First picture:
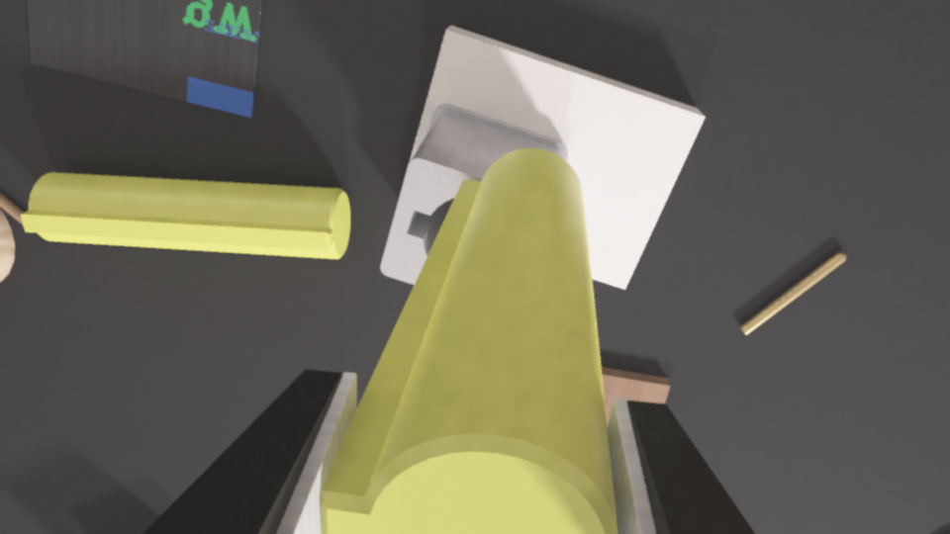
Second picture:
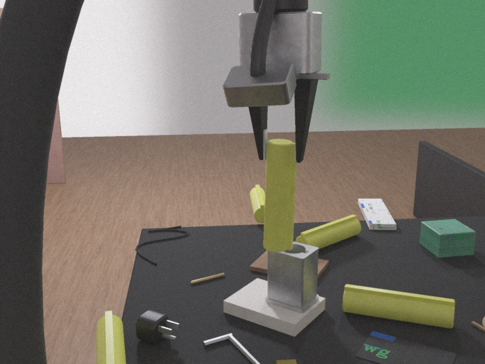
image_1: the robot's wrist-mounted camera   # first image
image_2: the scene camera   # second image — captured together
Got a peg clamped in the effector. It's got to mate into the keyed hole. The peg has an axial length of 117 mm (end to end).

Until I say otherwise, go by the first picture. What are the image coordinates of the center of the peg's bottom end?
[530, 198]
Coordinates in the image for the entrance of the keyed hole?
[471, 241]
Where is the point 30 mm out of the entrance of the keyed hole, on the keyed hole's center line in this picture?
[461, 290]
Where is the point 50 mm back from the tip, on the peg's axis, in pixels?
[520, 277]
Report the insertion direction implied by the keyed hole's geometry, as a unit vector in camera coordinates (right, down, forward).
[0.09, -0.42, 0.90]
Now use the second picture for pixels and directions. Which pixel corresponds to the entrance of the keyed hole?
[293, 248]
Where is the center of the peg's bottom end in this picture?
[275, 247]
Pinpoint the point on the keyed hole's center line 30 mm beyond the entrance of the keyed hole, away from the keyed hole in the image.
[293, 223]
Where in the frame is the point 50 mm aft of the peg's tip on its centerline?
[277, 203]
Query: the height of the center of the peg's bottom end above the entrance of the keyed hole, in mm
5.8 mm
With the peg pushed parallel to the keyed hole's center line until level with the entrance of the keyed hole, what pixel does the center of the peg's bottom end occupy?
[275, 252]
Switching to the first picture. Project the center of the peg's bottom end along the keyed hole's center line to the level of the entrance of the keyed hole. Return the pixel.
[530, 191]
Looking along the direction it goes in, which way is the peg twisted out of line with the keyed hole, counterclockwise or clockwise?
It's twisted 13° counterclockwise out of line.
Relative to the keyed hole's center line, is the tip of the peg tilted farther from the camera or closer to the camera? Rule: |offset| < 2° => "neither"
neither
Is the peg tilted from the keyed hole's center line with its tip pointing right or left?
right
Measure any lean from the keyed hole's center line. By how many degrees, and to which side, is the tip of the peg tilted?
2° to the right
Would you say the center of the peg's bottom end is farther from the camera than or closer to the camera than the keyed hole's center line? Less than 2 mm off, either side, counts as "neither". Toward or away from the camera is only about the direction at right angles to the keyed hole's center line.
closer
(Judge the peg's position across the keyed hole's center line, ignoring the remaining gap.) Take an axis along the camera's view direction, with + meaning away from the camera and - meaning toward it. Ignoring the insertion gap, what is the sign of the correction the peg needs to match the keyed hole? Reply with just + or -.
+
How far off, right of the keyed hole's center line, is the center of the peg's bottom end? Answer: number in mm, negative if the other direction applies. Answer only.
14.0
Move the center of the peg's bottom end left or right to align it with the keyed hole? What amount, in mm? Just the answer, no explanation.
left, 14.0 mm
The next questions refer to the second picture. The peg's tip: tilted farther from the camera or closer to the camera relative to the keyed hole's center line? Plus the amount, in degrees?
farther, 1°
